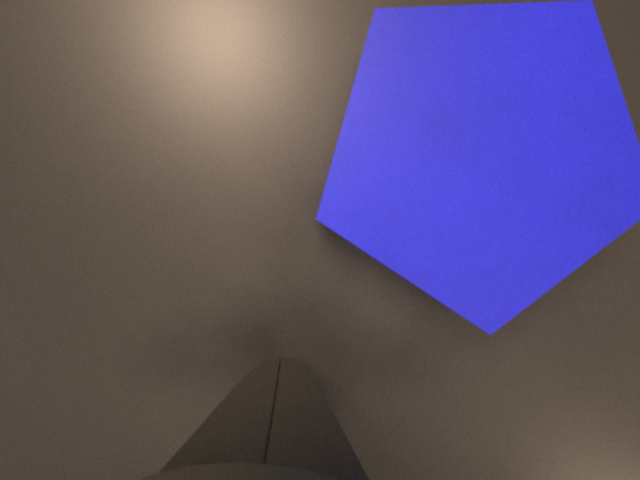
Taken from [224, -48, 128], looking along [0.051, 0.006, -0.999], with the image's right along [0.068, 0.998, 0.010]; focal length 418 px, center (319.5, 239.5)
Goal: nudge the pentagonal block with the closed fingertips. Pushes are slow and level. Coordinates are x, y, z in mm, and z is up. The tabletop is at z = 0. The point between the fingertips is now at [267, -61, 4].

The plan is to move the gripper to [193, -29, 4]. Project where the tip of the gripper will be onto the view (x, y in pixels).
[371, 109]

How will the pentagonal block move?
It slides, and turns clockwise by about 30° (seen from above).
